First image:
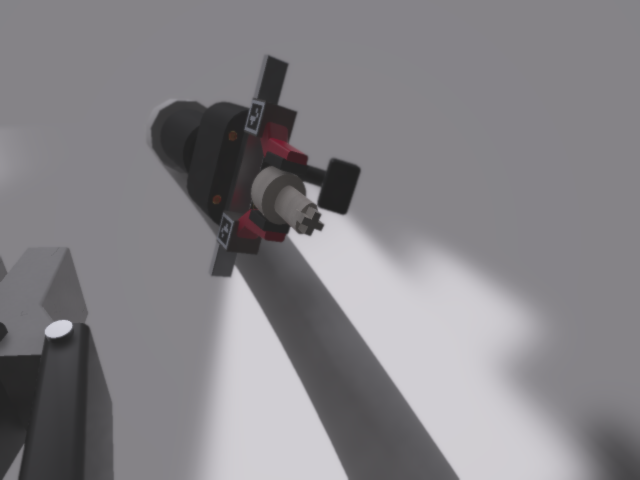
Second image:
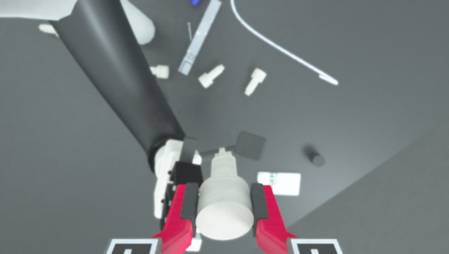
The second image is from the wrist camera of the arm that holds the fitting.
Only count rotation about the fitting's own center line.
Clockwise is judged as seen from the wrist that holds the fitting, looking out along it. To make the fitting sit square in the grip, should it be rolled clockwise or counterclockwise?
Clockwise

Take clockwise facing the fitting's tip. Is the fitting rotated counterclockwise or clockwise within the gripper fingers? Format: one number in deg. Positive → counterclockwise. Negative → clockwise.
-10

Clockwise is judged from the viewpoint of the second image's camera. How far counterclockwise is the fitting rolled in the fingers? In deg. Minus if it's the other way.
10

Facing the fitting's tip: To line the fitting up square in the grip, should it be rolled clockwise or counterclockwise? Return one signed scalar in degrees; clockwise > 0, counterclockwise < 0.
-10
